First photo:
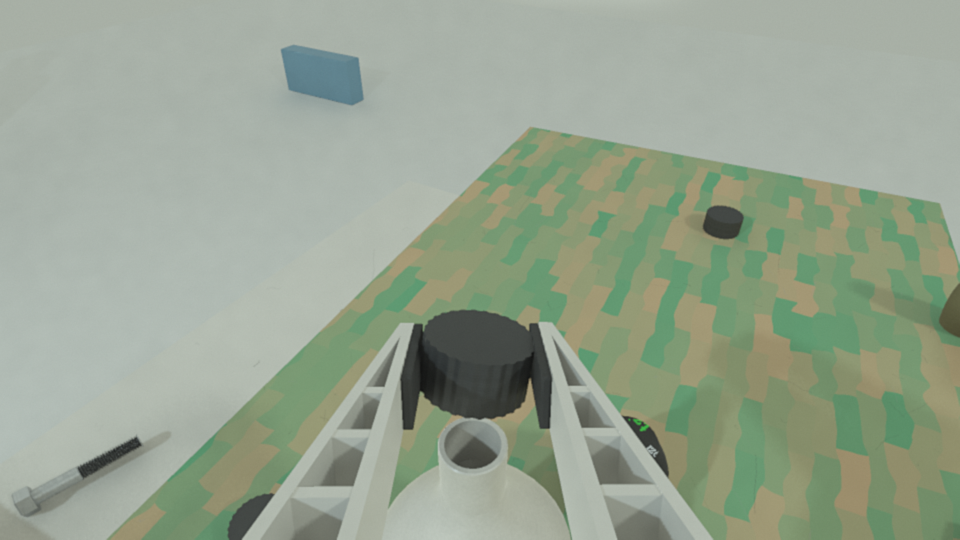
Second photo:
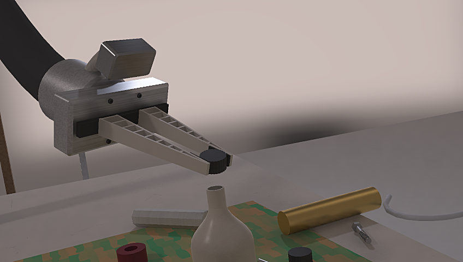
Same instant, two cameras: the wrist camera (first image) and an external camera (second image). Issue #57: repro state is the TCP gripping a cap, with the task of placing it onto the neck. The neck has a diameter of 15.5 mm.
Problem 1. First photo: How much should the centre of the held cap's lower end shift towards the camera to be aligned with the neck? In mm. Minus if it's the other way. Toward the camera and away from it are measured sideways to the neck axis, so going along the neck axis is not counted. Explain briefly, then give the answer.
The first photo: leading end at [472, 385], neck at [472, 443]
The second photo: leading end at [213, 167], neck at [215, 188]
Let g be the gap along the axis, d the offset away from the first photo's camera, and s the offset to the right in the first photo
s ≈ 0.1 mm
In the first photo it looks 11.3 mm out along the axis: 0.59 g + 0.81 d = 11.3
In the second photo it looks 16.7 mm out along the axis: 0.96 g - 0.18 d - 0.19 s = 16.7
Solving: g = 17.6 mm, d = 1.1 mm
Final answer: 1.1

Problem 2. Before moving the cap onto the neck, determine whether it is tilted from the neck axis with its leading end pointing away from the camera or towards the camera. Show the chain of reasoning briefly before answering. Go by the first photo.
If it were straight, the cap would be seen about 42° from end-on
It's seen about 57° from end-on
Its top leans 57 - 42 = 15° away from the camera, so its leading end points towards the camera
Final answer: towards
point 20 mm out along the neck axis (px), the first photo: [472, 381]
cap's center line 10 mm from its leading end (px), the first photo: [479, 342]
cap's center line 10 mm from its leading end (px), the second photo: [213, 157]
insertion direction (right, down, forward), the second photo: [0.12, 0.98, 0.16]
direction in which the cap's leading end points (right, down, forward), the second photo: [0.01, 0.91, 0.42]
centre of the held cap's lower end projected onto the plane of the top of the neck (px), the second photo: [216, 188]
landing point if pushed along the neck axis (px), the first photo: [473, 439]
